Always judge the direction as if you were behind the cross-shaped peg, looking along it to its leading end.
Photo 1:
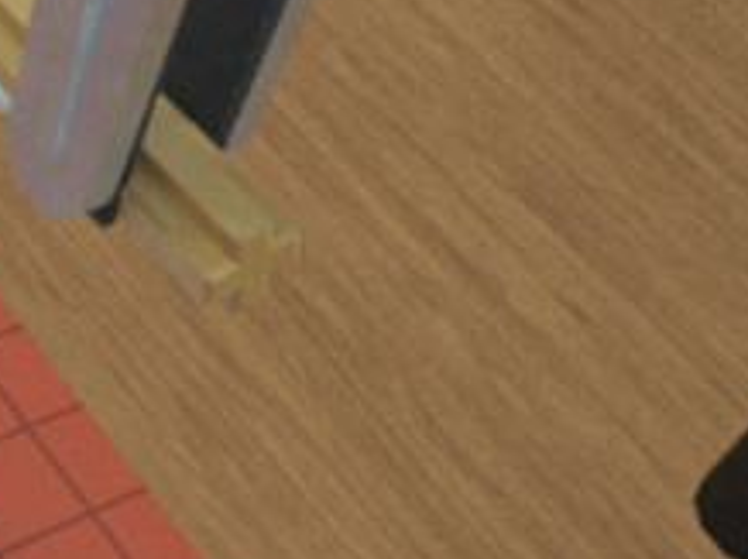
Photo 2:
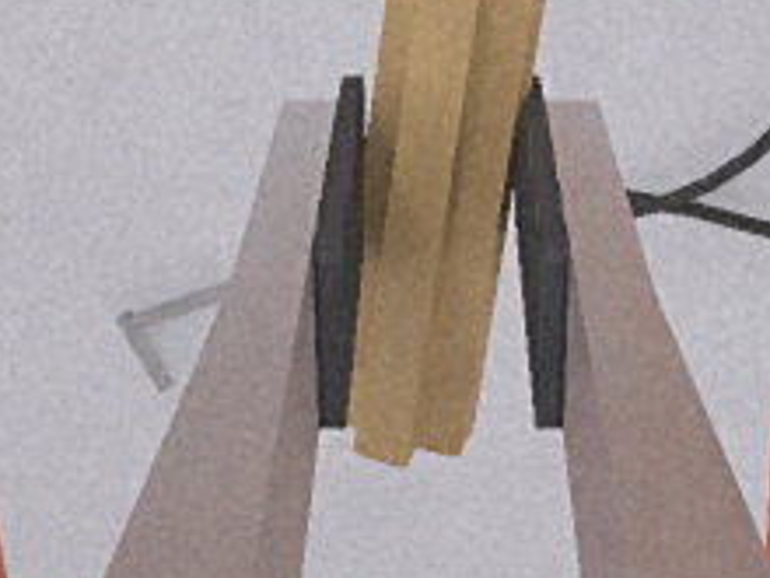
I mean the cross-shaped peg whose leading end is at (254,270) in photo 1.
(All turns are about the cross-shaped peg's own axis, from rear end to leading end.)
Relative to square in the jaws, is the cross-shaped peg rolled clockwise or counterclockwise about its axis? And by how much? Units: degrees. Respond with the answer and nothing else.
Clockwise, 16°

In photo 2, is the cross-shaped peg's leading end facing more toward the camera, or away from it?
Away
